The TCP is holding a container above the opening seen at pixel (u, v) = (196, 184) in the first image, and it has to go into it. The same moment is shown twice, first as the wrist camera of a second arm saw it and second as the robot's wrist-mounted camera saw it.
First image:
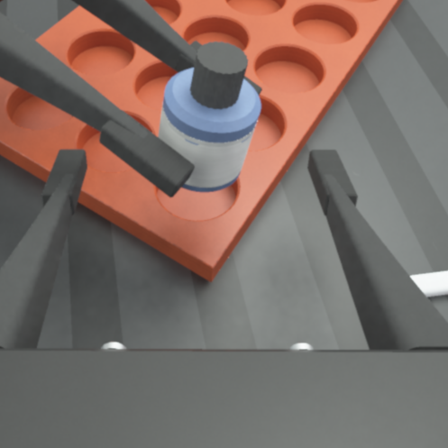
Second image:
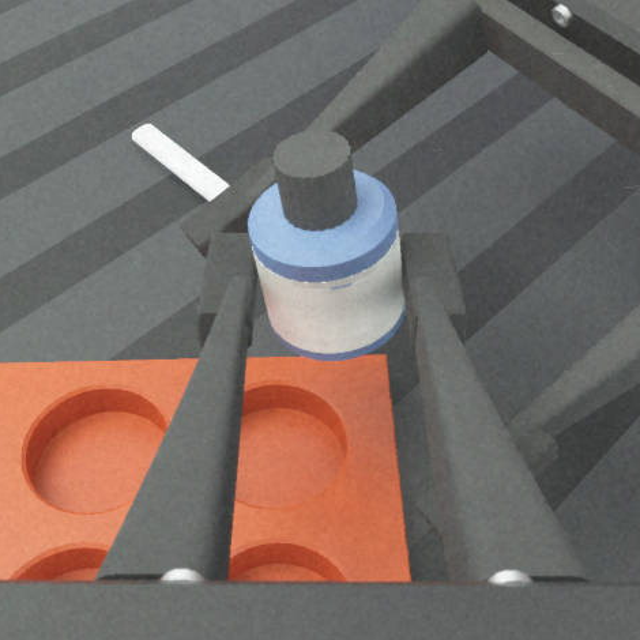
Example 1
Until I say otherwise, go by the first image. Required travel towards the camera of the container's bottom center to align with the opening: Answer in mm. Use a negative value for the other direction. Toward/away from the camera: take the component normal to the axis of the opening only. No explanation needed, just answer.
-15.4
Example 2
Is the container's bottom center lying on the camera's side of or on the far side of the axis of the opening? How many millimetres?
Camera's side, 15.4 mm
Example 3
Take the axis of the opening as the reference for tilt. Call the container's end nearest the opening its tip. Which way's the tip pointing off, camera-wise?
Toward the camera.
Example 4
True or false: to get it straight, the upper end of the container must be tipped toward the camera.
True
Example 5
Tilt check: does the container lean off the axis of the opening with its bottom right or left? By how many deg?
Left, 7°
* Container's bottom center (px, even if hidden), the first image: [198, 162]
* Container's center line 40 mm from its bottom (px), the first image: [221, 59]
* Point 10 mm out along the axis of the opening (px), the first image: [197, 168]
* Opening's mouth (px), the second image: [275, 441]
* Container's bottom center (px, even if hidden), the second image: [338, 315]
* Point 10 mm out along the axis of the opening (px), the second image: [274, 415]
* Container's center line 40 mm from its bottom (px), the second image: [312, 157]
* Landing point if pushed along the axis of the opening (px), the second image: [334, 409]
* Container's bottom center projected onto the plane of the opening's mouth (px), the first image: [195, 218]
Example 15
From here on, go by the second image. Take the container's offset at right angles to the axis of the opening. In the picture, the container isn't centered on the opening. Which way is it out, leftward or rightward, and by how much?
Rightward, 13.1 mm
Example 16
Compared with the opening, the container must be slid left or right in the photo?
Left
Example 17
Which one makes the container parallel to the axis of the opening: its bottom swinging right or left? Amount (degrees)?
Left, 8°
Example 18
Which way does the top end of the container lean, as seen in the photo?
Left
